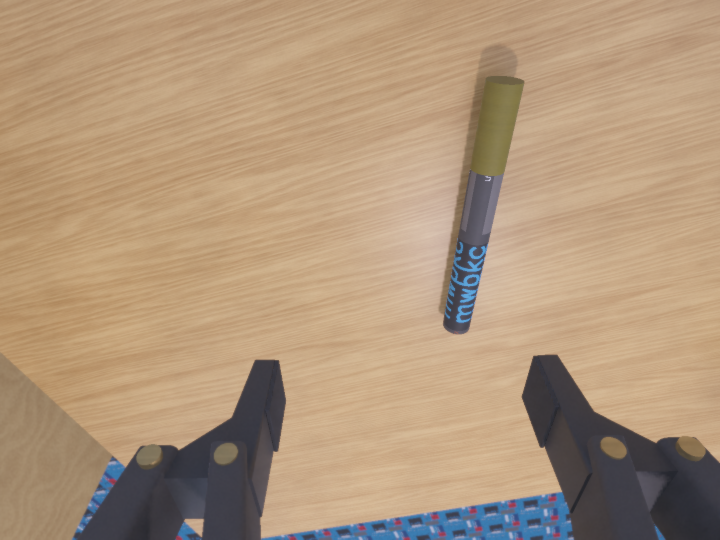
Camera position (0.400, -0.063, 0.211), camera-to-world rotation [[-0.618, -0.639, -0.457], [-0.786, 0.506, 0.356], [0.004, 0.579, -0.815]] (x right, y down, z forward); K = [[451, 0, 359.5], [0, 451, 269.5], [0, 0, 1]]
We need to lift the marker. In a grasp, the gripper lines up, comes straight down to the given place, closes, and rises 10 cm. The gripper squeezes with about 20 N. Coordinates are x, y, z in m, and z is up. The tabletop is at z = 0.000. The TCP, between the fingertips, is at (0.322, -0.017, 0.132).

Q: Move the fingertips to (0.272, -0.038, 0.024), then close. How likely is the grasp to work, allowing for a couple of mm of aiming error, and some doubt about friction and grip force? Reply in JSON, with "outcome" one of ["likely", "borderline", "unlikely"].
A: {"outcome": "unlikely"}

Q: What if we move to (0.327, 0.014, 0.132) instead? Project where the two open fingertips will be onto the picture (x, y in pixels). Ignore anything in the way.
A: (190, 418) and (416, 414)

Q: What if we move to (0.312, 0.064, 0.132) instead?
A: (127, 497) and (316, 495)

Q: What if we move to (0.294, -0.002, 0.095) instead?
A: (320, 359) and (492, 356)

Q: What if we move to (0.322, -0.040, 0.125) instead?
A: (353, 319) and (603, 315)
